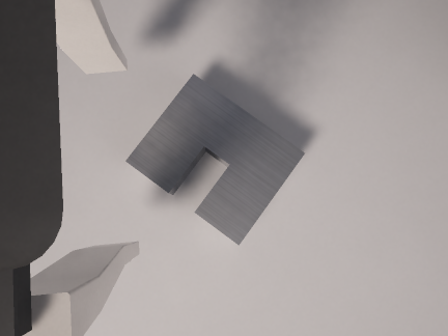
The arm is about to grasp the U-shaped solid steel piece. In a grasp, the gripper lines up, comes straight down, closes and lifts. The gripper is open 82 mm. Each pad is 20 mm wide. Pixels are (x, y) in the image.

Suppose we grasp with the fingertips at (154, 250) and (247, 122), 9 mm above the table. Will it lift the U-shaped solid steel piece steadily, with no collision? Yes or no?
No
